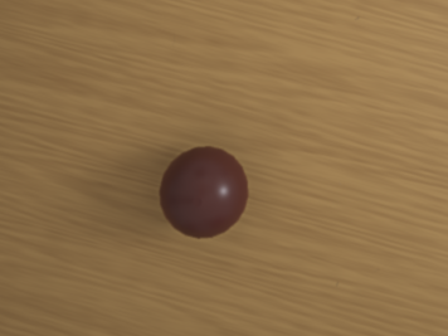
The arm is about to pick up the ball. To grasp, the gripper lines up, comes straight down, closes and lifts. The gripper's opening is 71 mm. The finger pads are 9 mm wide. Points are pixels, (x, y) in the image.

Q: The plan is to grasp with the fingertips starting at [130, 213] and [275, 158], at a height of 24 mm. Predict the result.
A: It's held firmly, and lifts cleanly.
